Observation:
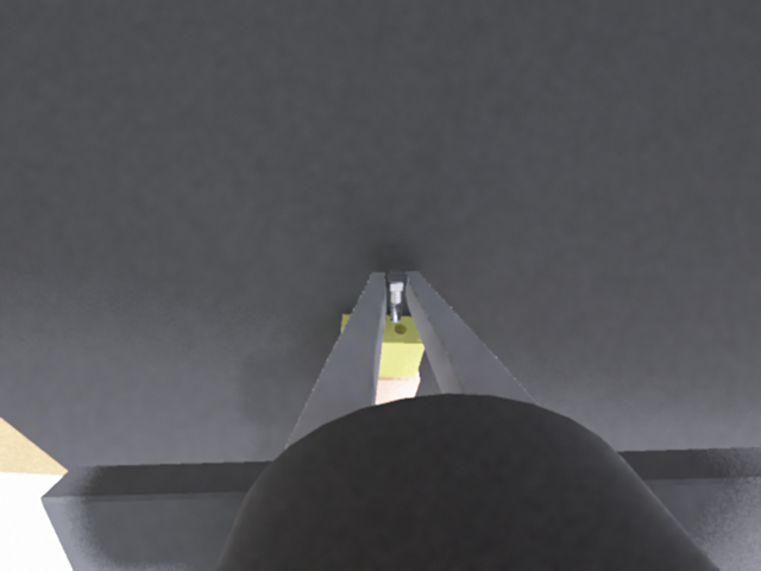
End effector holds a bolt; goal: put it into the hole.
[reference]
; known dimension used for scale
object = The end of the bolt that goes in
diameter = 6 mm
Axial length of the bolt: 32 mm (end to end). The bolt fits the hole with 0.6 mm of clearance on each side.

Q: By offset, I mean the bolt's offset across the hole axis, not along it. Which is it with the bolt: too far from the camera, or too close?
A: Too close to the camera, 3 mm.
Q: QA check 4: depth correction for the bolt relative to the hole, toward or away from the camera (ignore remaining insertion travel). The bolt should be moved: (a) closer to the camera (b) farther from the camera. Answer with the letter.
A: b
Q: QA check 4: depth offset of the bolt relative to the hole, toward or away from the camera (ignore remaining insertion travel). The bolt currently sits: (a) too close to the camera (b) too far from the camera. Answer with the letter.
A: a
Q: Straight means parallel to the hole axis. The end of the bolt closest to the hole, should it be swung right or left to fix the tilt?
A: It should be swung left.
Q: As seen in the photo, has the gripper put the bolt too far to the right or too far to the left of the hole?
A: It has put it too far to the left.
